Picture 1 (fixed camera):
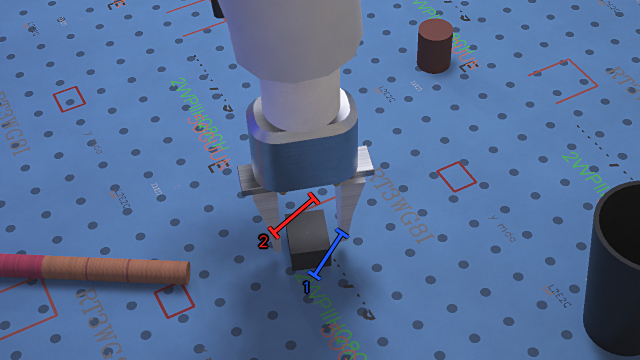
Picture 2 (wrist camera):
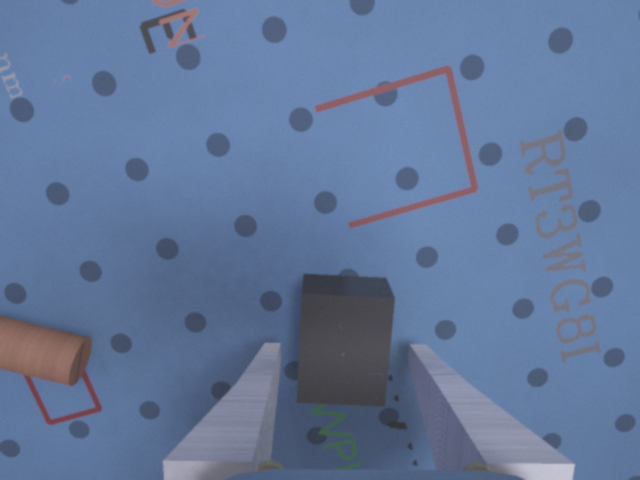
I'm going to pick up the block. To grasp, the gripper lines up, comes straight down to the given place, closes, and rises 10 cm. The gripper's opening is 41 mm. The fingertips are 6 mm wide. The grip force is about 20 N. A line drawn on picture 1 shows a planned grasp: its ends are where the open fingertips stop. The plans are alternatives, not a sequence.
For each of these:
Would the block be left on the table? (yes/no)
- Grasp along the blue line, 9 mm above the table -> yes
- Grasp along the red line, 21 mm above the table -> yes
